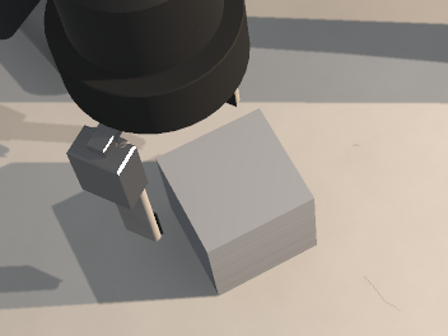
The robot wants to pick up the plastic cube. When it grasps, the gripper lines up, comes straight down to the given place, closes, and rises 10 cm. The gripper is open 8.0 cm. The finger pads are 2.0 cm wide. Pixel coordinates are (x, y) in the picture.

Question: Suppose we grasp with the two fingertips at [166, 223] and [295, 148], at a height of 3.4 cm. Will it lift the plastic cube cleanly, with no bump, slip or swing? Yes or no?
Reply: Yes
